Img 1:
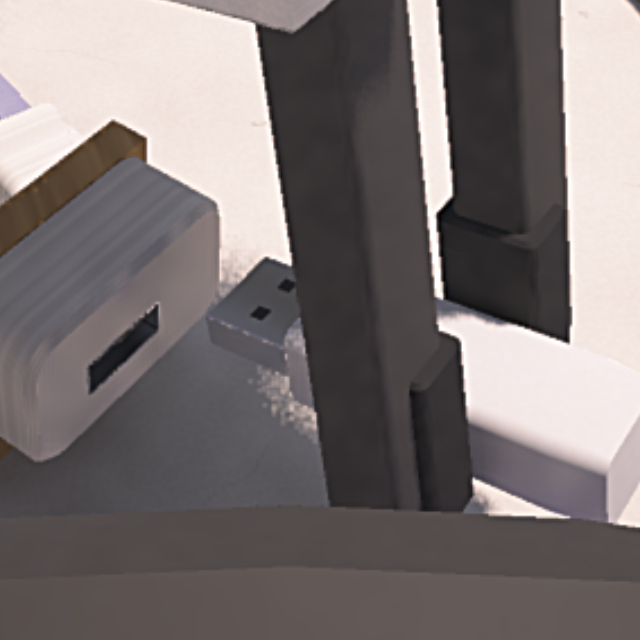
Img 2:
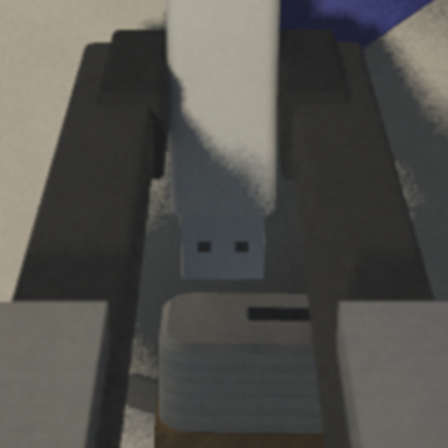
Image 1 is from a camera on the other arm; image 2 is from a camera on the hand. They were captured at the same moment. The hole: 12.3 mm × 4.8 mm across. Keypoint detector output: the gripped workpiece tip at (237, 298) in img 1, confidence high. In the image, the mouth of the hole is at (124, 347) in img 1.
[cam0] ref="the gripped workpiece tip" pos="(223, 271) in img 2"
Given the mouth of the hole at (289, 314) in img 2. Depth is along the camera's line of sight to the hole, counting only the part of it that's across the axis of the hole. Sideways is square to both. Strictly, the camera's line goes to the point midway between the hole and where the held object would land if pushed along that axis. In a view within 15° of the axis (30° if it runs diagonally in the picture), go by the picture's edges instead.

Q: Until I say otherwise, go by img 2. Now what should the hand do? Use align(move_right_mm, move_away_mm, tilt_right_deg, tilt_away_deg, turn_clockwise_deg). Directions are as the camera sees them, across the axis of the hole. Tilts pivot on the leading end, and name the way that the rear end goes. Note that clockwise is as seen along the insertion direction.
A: align(9.9, 6.1, 0, 12, 0)
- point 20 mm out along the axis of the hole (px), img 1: (259, 433)
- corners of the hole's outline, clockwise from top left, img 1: (89, 366), (157, 302), (158, 329), (90, 393)
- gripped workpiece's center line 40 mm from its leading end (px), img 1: (544, 420)
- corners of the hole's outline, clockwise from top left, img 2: (248, 307), (327, 308), (330, 321), (249, 320)
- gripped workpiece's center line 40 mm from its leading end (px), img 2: (223, 14)
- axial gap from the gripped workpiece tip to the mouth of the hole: 9 mm
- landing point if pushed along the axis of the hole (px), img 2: (222, 329)
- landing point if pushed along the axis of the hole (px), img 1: (179, 264)

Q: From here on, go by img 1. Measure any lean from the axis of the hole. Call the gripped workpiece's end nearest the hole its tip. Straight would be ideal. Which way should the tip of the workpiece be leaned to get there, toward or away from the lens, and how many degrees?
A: Toward the lens, 9°

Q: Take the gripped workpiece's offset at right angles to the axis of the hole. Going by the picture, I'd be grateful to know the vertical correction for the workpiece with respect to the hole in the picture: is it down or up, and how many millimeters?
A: Down, 12 mm

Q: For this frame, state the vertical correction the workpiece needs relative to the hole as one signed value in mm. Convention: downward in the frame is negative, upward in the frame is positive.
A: -12 mm

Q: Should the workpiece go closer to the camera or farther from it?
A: Closer

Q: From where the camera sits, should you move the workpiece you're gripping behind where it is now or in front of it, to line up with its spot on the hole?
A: In front
